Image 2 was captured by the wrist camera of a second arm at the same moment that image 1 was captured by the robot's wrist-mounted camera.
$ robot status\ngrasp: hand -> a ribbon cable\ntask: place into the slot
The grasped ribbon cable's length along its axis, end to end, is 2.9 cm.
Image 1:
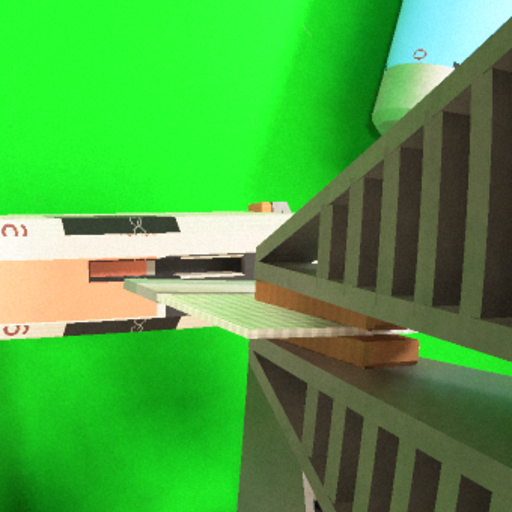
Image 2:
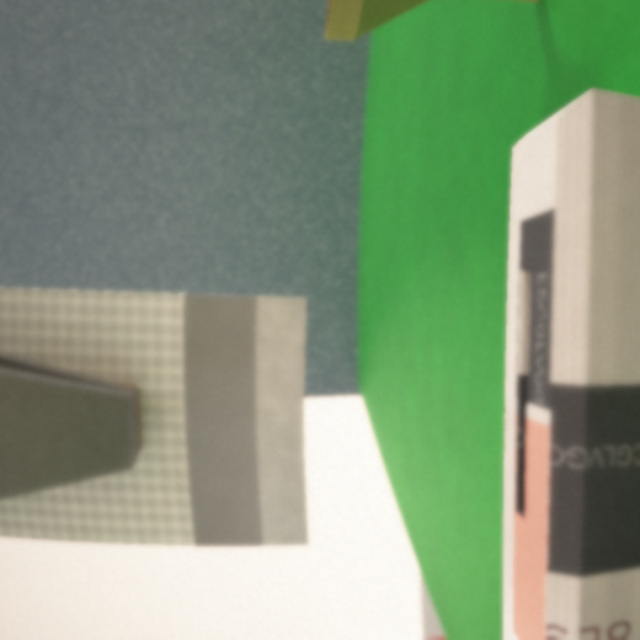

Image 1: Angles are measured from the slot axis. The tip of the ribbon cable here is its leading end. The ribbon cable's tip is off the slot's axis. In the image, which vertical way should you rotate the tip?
Down
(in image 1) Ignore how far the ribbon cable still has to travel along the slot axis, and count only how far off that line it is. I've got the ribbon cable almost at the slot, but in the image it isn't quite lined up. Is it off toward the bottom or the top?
bottom
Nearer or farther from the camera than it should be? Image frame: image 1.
nearer
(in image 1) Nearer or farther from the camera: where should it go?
farther
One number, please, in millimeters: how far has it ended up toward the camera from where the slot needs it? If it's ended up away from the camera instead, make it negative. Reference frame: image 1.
+2 mm
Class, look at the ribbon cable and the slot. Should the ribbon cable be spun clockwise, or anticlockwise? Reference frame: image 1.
anticlockwise
